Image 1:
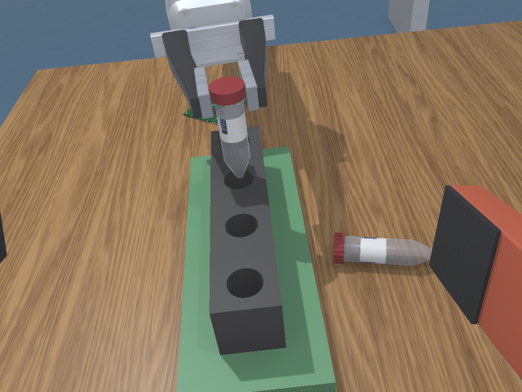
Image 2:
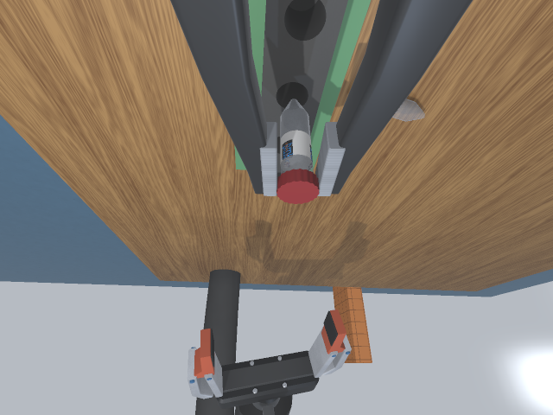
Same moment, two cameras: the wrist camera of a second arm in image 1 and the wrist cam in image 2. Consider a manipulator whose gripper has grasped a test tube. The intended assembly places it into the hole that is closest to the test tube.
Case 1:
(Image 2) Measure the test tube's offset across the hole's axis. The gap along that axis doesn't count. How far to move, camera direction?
1.2 mm toward the camera.

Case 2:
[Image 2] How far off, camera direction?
1.2 mm too far from the camera.

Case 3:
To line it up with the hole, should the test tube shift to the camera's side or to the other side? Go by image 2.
the camera's side
